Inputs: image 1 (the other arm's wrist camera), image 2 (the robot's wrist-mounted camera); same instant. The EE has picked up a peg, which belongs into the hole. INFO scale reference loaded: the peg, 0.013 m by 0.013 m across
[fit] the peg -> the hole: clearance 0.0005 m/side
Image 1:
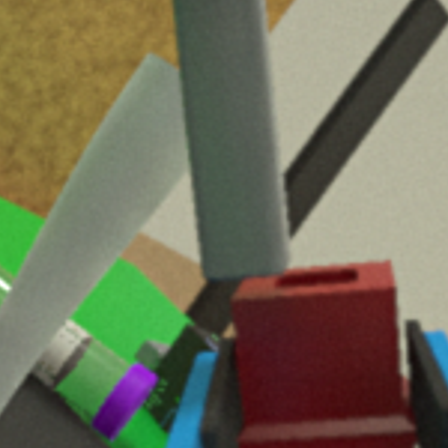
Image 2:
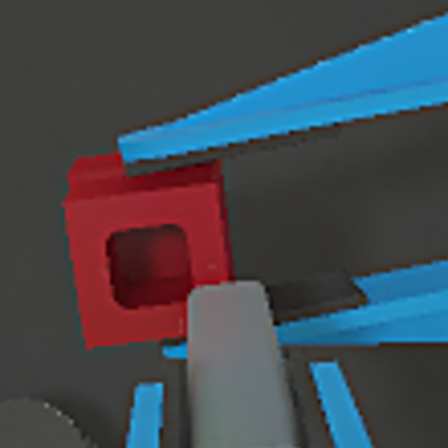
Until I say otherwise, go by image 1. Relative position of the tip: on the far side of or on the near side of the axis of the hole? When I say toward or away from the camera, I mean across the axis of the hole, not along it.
Near side

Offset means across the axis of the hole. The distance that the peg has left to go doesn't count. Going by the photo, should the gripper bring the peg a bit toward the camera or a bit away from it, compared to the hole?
A bit away from the camera, 11.3 mm.

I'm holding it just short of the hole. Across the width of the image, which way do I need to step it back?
To the right.

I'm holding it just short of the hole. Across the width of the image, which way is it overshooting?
To the left.

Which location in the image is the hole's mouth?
(316, 278)

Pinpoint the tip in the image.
(248, 272)

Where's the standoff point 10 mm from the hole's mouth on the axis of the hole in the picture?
(311, 219)

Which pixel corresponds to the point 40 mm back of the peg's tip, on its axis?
(221, 14)

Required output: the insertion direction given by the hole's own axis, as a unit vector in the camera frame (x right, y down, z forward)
[0.10, 0.97, 0.23]

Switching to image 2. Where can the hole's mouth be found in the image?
(149, 267)

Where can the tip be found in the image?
(229, 319)

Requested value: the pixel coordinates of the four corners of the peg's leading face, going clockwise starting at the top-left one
(190, 290), (260, 282), (267, 348), (199, 356)

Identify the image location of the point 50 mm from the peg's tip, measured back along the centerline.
(243, 427)

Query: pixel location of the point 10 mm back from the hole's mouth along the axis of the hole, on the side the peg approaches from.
(147, 281)

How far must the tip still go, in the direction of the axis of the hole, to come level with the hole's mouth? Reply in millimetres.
4.0 mm

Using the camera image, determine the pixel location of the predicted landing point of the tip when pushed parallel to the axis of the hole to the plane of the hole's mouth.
(228, 313)

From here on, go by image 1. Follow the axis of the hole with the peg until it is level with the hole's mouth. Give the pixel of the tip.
(250, 297)
